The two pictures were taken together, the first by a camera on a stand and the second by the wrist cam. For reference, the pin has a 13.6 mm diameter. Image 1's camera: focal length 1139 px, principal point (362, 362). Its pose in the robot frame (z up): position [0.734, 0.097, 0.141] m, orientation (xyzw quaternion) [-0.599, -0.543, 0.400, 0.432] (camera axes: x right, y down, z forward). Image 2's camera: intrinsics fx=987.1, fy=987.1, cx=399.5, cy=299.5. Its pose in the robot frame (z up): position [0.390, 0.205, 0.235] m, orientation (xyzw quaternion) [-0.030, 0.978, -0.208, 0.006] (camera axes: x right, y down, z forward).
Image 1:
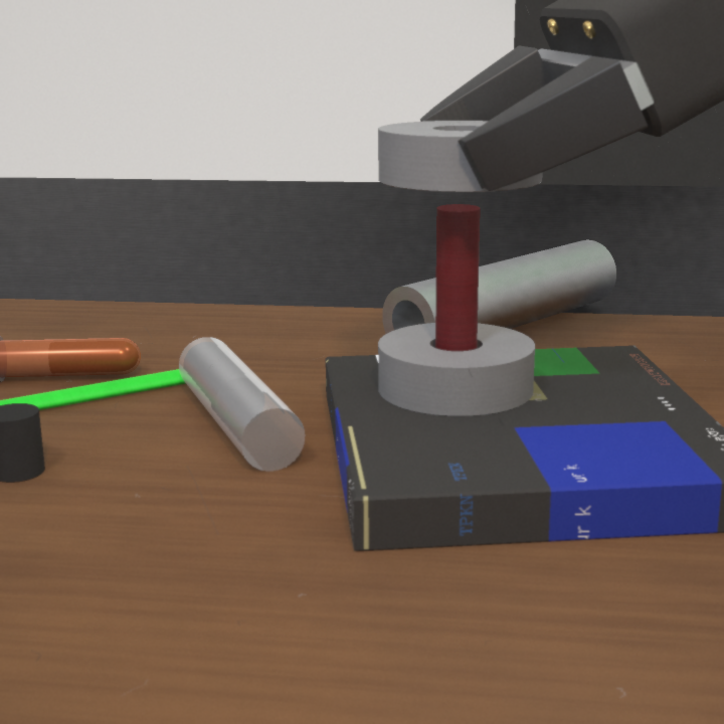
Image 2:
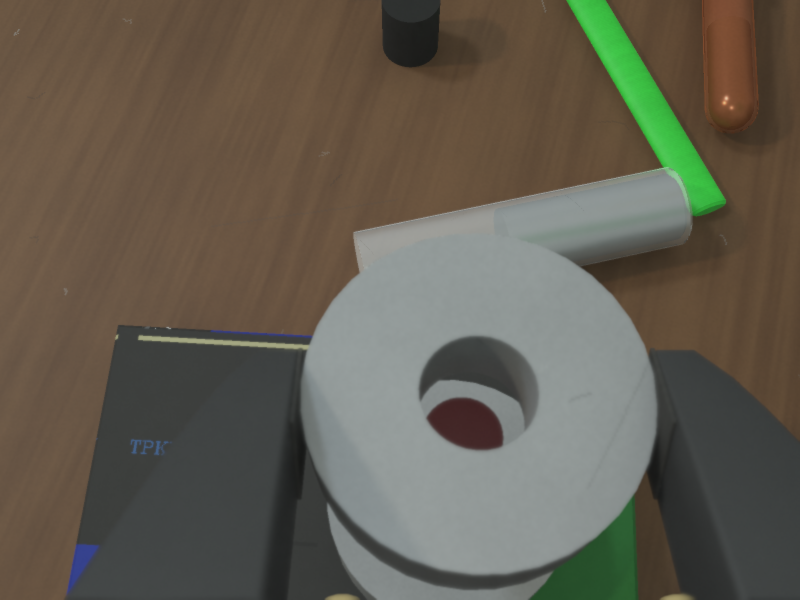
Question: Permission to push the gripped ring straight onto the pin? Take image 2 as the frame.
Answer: Yes. It's lined up and straight, so guide it straight on.
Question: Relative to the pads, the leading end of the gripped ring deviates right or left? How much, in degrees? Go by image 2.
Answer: left, 0.7°
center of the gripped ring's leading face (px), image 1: (459, 180)
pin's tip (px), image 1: (458, 208)
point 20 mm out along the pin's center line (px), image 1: (459, 143)
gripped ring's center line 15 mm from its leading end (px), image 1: (460, 131)
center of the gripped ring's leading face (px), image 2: (470, 423)
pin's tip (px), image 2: (462, 436)
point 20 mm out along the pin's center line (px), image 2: (470, 398)
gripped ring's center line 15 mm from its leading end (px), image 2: (478, 393)
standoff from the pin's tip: 8.7 mm
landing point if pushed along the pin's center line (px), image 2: (466, 438)
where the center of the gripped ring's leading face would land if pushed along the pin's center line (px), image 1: (459, 207)
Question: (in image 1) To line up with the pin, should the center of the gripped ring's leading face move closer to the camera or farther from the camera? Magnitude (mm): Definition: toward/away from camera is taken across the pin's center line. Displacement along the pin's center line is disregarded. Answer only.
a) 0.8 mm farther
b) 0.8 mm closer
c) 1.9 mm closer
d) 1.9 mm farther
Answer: b
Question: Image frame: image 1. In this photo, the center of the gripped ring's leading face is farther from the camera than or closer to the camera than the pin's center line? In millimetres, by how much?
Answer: farther, 0.8 mm
